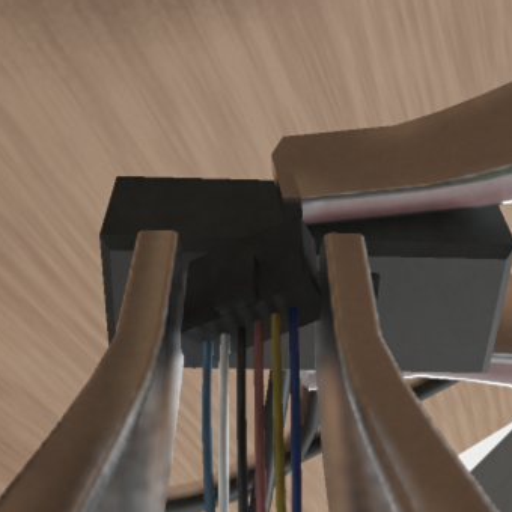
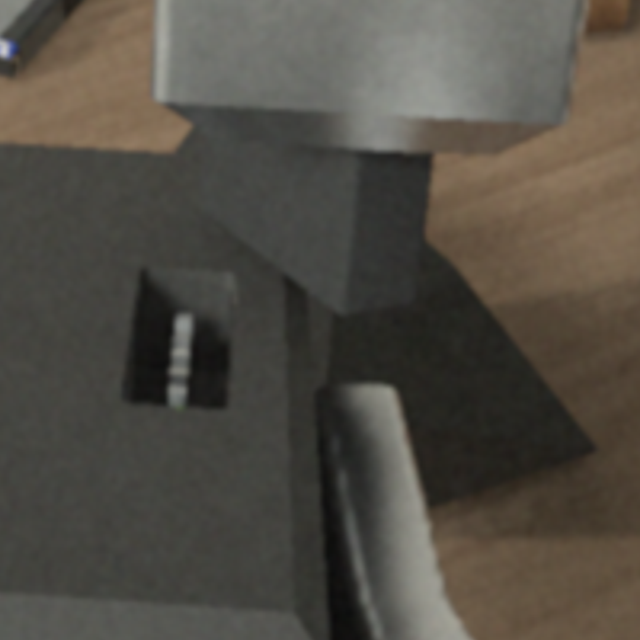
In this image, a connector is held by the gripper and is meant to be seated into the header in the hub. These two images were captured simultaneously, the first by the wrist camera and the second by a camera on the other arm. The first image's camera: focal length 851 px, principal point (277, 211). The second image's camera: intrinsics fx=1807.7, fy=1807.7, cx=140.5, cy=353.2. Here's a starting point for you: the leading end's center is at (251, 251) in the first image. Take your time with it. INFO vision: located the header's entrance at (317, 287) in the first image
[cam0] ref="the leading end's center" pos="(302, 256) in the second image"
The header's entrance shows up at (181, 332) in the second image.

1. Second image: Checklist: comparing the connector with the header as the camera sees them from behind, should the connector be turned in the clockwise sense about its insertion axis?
Yes
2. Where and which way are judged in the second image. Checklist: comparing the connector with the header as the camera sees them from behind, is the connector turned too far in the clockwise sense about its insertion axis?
No
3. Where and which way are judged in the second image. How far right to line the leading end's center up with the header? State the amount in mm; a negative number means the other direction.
-6
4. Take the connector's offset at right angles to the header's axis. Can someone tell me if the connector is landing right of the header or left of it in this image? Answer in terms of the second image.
It's landing right of it.
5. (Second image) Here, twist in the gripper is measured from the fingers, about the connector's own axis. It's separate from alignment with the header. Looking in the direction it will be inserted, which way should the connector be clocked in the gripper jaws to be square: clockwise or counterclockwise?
Clockwise
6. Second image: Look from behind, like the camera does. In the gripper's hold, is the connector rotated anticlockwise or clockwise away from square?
It's rotated anticlockwise by 28 degrees.
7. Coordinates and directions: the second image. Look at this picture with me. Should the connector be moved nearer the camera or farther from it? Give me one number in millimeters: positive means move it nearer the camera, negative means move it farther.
+9 mm
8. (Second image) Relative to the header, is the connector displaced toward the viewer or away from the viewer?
Away from the viewer
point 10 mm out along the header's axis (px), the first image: (322, 339)
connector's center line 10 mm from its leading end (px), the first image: (250, 302)
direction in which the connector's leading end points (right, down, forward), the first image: [-0.02, -0.52, 0.85]
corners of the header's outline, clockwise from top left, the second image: (140, 266), (235, 272), (231, 410), (118, 403)
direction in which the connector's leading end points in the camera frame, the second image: [-0.04, 0.90, 0.43]
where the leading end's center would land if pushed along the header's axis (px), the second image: (300, 271)
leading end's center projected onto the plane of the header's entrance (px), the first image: (251, 247)
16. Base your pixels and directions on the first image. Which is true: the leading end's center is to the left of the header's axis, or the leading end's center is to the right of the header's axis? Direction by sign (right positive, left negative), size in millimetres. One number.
-8
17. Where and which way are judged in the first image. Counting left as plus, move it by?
-8 mm
